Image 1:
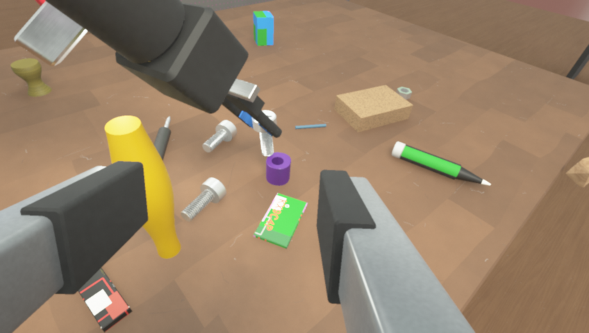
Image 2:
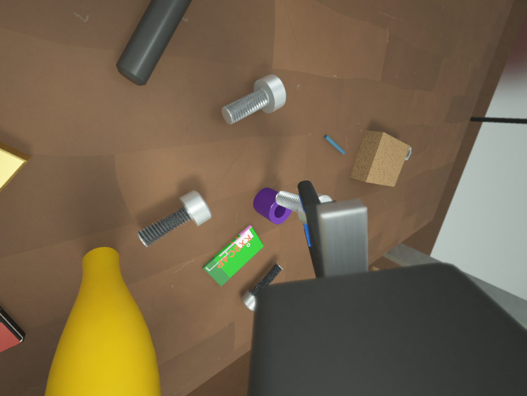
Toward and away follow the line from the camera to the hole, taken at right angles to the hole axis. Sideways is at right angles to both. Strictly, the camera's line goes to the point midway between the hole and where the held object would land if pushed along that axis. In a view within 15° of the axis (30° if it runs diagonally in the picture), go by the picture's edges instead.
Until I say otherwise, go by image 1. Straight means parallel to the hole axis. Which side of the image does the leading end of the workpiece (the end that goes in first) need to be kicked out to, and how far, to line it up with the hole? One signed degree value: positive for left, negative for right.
5°

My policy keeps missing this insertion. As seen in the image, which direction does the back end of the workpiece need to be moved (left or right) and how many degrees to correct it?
Right, 5 degrees

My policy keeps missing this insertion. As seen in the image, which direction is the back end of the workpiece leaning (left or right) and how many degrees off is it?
Left, 5 degrees

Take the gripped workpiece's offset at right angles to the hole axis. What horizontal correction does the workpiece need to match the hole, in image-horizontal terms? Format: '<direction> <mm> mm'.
right 10.0 mm

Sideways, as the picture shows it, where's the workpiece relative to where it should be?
Too far left

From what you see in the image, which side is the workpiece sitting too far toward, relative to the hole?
The left

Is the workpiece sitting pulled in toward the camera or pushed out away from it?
Pushed out away from the camera, 9.2 mm.

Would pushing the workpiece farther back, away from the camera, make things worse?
Yes

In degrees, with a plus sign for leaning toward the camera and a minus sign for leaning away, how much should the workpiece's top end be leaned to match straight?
+4°

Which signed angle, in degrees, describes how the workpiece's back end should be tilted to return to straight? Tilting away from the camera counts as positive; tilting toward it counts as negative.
-4°

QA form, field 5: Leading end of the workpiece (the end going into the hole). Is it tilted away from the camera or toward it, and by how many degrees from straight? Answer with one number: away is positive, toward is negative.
-4°
